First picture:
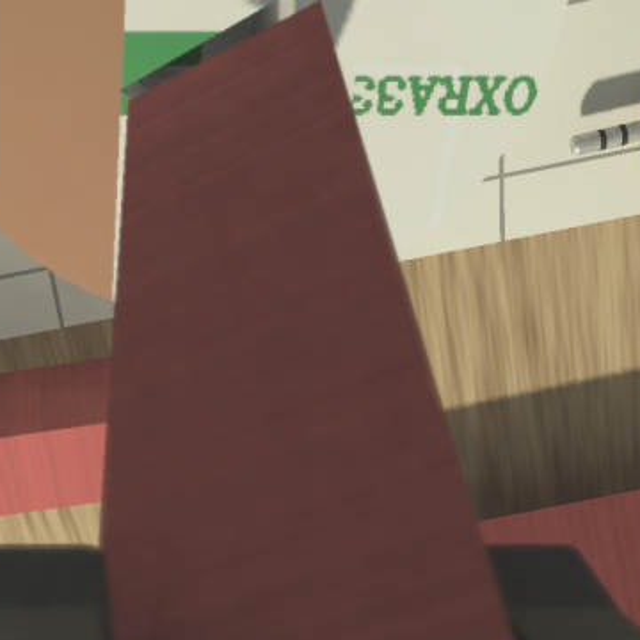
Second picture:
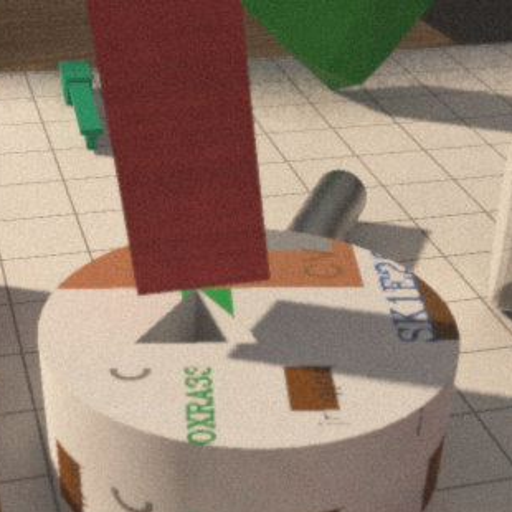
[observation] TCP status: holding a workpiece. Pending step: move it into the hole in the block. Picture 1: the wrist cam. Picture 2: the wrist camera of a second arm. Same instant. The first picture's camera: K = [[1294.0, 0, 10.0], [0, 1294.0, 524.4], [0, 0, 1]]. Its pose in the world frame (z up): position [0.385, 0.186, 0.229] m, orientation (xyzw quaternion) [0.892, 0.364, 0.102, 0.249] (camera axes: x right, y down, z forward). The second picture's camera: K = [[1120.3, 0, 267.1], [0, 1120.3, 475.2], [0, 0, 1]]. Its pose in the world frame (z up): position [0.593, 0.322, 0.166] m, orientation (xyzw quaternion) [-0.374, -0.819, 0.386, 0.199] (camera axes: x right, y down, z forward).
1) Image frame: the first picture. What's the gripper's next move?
Swing the workpiece's back end 5 degrees right and 7 degrees up in the image, pivoting on its leading end. Shift the workpiece 1.1 mm down in the image. Then guide it straight in.
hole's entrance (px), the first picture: [231, 90]
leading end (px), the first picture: [246, 104]
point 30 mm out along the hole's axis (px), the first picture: [267, 147]
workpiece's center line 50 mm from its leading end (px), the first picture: [268, 280]
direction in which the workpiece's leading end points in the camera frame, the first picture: [0.09, -0.62, 0.78]
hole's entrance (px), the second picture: [198, 323]
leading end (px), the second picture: [203, 272]
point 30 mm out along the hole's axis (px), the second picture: [197, 194]
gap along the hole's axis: 12.4 mm
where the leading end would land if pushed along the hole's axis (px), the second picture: [202, 323]
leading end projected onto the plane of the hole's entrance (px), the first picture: [232, 83]

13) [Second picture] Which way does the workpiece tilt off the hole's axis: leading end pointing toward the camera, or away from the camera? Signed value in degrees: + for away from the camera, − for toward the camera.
-5
